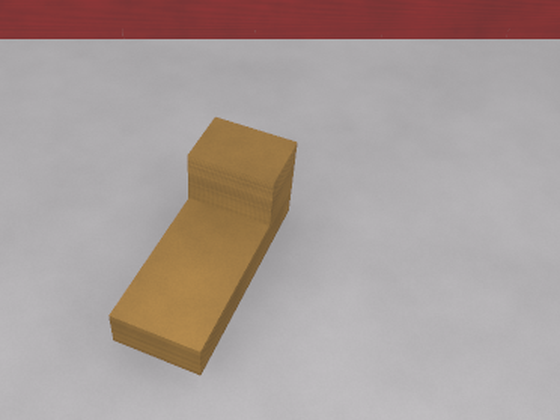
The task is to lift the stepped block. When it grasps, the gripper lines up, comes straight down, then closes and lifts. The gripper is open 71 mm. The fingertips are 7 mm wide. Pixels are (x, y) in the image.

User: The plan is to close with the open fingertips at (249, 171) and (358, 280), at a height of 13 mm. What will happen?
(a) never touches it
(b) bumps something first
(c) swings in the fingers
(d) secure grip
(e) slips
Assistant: b
